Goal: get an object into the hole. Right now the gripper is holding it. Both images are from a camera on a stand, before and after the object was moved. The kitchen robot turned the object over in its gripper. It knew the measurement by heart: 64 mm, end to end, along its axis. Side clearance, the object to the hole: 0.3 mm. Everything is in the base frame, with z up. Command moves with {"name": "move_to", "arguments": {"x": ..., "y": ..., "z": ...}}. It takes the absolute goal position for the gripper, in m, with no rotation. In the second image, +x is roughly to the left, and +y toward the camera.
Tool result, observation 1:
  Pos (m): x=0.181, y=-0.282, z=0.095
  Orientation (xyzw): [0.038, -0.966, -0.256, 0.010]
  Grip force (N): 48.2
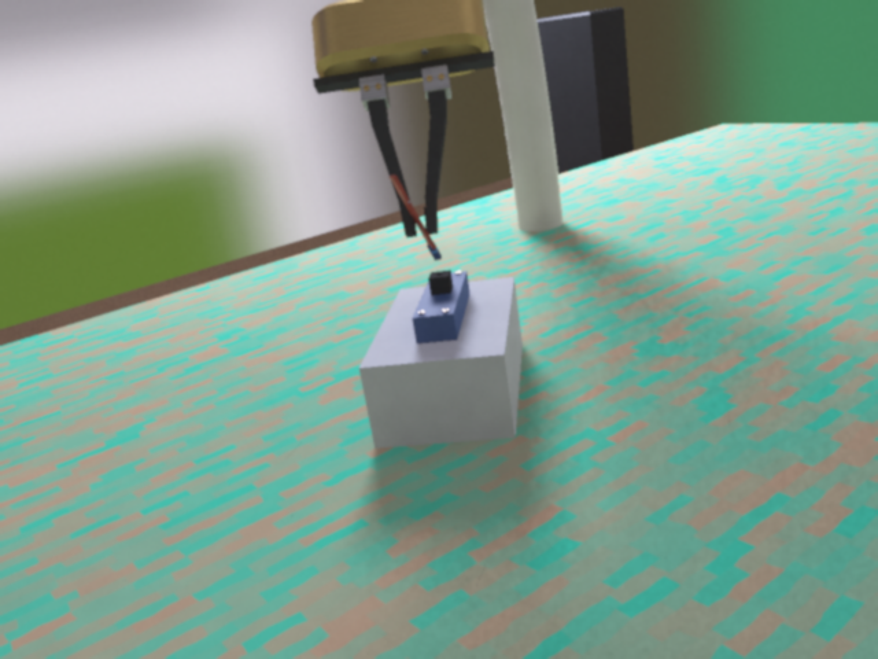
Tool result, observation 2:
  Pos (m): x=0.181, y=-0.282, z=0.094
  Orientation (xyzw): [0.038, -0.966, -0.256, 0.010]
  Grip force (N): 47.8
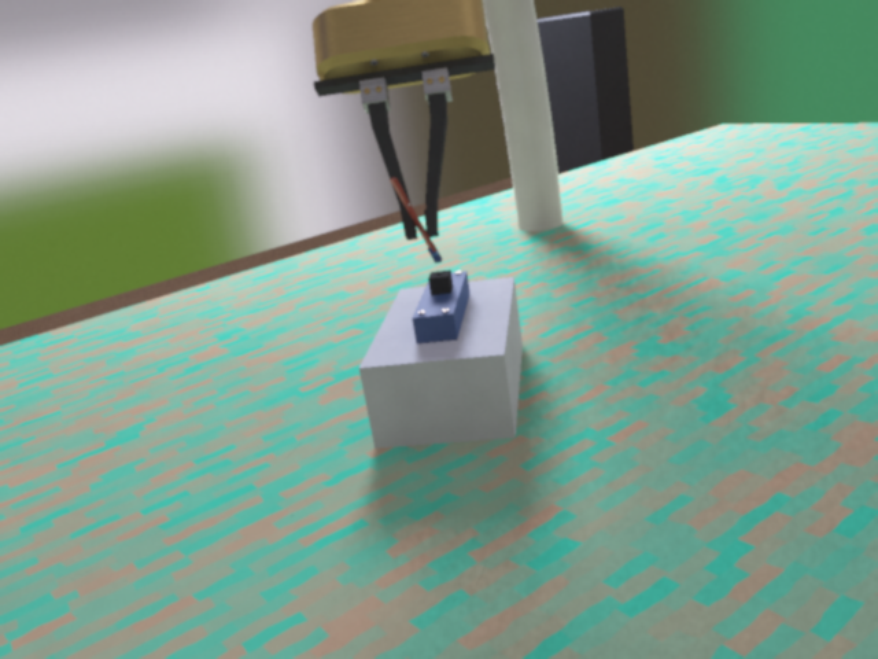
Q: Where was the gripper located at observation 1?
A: x=0.181, y=-0.282, z=0.095
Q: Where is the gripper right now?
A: x=0.181, y=-0.282, z=0.094
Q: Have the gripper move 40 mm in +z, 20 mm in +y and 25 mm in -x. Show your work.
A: Now at x=0.181, y=-0.282, z=0.094
Move by x=-0.025, y=0.020, z=0.040
x: 0.181 - 0.025 = 0.156
y: -0.282 + 0.020 = -0.262
z: 0.094 + 0.040 = 0.134
So: {"name": "move_to", "arguments": {"x": 0.156, "y": -0.262, "z": 0.134}}
